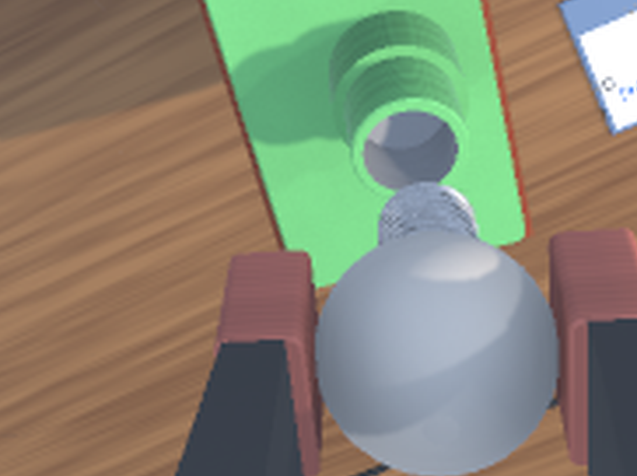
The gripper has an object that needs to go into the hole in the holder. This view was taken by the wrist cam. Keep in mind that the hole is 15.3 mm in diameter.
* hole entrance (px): [410, 152]
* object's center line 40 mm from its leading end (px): [438, 397]
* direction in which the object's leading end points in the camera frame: [0.06, -0.49, 0.87]
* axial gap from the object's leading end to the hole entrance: 27.5 mm
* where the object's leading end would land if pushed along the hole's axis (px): [405, 126]
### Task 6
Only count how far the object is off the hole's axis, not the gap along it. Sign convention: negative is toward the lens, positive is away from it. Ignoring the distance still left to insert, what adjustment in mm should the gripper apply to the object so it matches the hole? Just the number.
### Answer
4.9
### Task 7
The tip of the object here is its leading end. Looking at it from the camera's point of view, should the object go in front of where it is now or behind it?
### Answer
behind
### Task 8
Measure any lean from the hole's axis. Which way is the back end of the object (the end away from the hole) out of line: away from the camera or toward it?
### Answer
Toward it
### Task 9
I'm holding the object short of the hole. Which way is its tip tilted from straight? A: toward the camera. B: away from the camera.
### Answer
B
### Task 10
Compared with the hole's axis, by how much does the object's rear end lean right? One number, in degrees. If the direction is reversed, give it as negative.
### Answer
-4
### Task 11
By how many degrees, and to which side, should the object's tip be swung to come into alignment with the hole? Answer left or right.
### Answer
4 degrees, left
